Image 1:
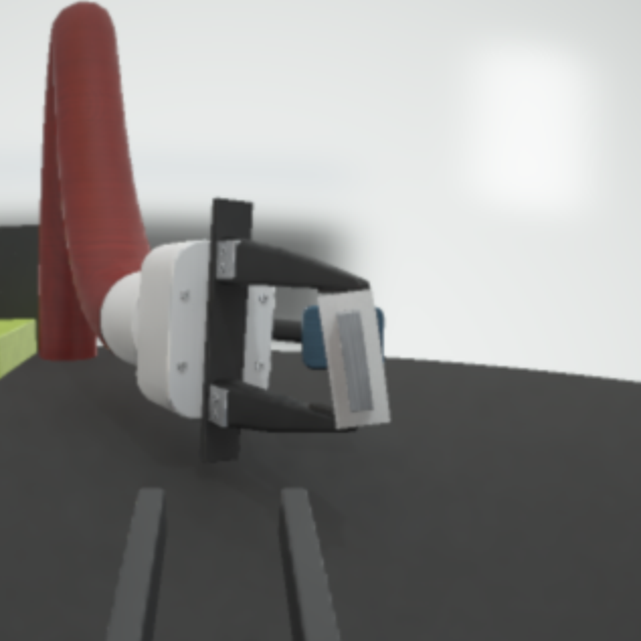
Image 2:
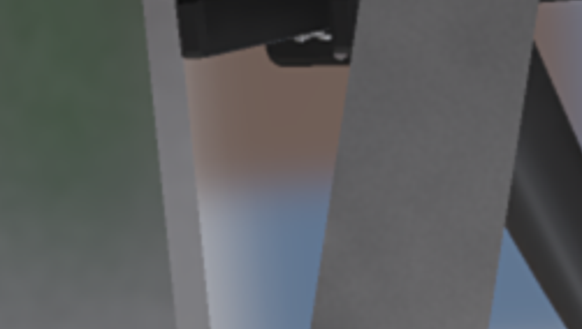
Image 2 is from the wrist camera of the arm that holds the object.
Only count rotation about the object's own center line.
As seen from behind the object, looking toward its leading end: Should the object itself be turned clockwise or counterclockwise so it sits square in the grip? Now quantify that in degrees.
13 degrees counterclockwise
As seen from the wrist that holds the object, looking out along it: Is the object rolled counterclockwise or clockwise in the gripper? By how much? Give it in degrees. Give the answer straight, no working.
13 degrees clockwise
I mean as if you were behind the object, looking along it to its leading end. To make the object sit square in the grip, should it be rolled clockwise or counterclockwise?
counterclockwise
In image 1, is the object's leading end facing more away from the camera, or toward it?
toward
